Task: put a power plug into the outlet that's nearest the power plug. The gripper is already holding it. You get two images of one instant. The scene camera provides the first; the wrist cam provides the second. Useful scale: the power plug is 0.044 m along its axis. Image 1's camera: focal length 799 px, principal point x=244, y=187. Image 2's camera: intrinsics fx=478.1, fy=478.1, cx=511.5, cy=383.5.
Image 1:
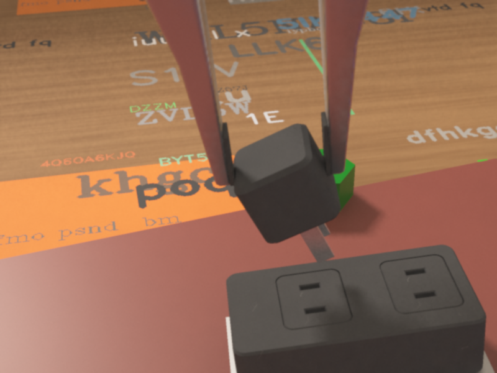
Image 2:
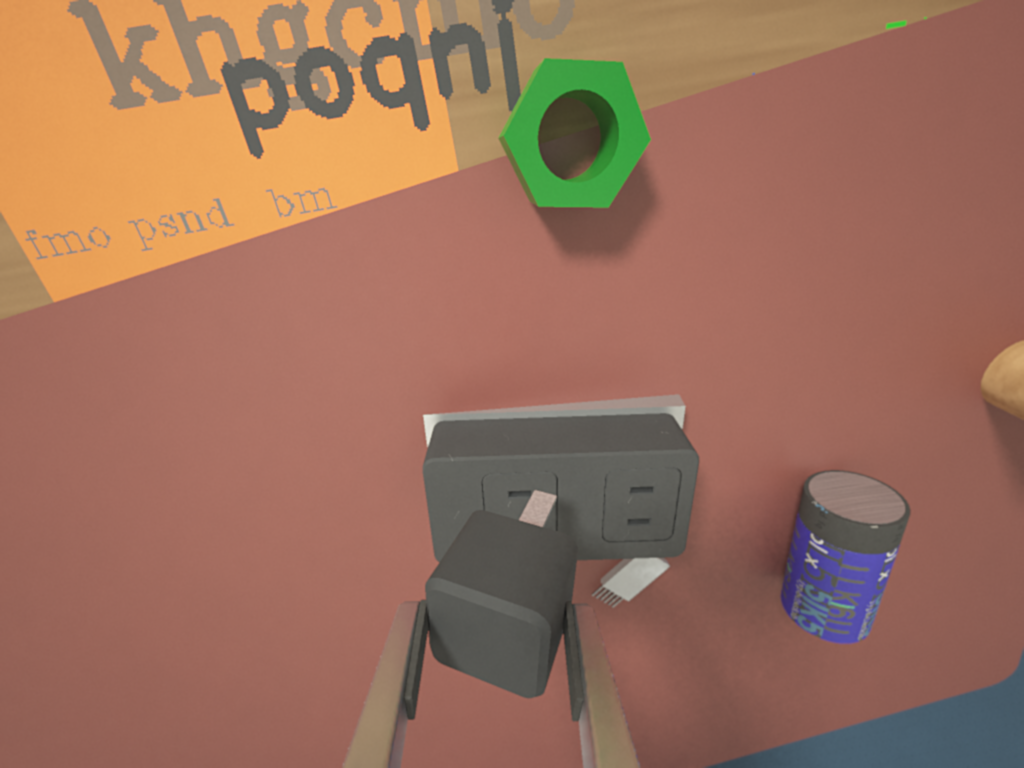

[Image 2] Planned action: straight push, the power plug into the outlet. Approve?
No. Tilt the power plug's back end 21° right, pivoting on its tip. Turn it 4° counterclockwise, as seen from its back end. Move the power plug 7 mm left and 10 mm farther from the camera. Then push it straight in.

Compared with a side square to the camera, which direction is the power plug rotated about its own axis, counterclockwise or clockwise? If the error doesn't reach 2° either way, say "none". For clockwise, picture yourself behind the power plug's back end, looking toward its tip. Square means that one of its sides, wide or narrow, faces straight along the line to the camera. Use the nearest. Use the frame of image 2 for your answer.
Counterclockwise
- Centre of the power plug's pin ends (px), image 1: x=324, y=248
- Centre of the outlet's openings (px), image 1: x=312, y=297
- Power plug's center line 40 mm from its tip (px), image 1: x=274, y=163
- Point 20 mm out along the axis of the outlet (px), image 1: x=308, y=252
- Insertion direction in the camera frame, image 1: [0.11, 0.84, 0.54]
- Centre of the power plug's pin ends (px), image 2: x=544, y=511
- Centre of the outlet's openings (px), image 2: x=520, y=510
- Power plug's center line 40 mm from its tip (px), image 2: x=488, y=630
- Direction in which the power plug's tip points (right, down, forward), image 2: [0.35, -0.41, 0.84]
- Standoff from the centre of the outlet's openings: 13 mm
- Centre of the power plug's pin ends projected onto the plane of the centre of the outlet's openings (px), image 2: x=541, y=483
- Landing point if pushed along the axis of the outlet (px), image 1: x=326, y=276
